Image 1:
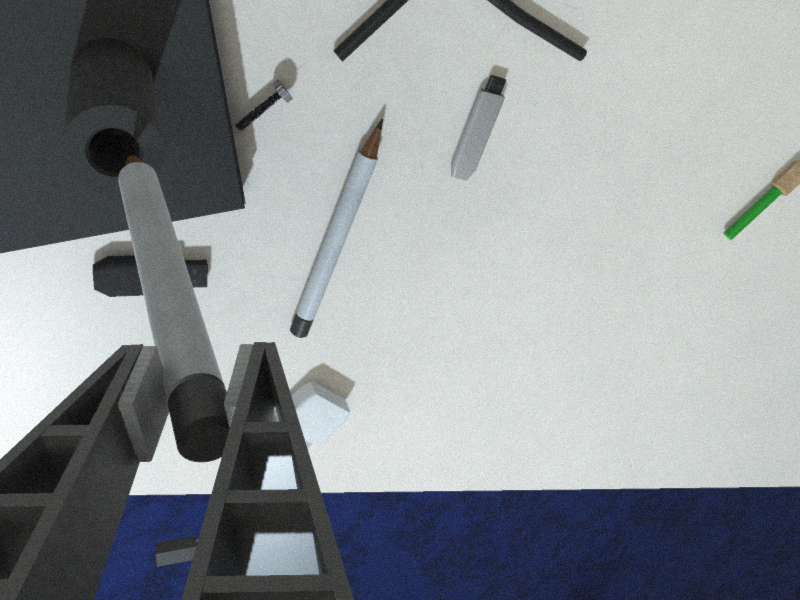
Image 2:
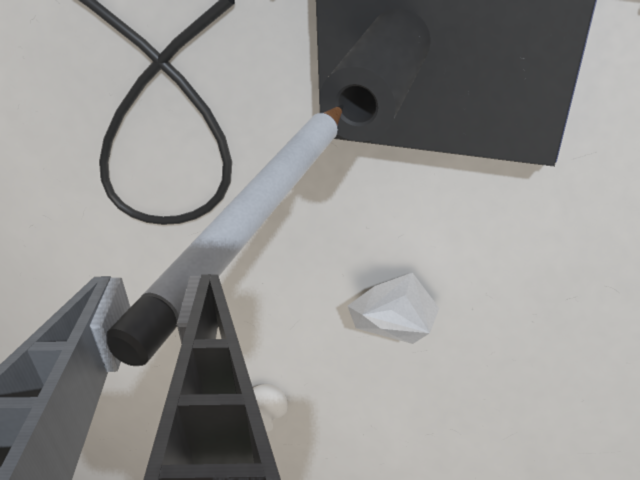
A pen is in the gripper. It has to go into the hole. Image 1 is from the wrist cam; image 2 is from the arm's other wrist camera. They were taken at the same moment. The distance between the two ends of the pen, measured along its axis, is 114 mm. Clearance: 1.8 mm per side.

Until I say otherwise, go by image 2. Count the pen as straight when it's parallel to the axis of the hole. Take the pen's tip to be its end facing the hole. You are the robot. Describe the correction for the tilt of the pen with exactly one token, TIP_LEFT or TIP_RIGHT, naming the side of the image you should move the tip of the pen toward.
TIP_LEFT
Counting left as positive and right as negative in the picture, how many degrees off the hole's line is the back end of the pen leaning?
4°
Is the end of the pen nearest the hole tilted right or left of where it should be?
right
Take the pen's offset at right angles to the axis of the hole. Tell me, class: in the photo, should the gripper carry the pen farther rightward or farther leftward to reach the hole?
It should carry it farther rightward.
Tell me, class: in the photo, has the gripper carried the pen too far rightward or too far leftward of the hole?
It has carried it too far leftward.
